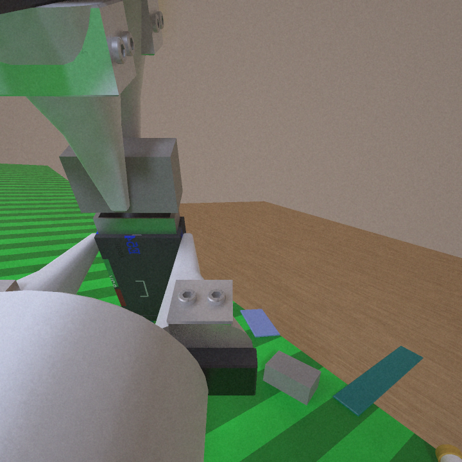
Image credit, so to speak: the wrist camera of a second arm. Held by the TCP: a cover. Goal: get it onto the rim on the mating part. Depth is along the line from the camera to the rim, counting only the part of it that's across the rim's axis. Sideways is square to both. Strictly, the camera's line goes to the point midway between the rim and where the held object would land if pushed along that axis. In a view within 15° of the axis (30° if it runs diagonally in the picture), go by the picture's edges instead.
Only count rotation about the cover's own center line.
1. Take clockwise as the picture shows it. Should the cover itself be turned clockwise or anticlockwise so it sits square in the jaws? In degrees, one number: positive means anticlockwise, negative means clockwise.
0
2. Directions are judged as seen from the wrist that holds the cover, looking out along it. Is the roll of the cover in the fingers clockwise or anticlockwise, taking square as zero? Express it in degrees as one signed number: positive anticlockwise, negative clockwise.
0
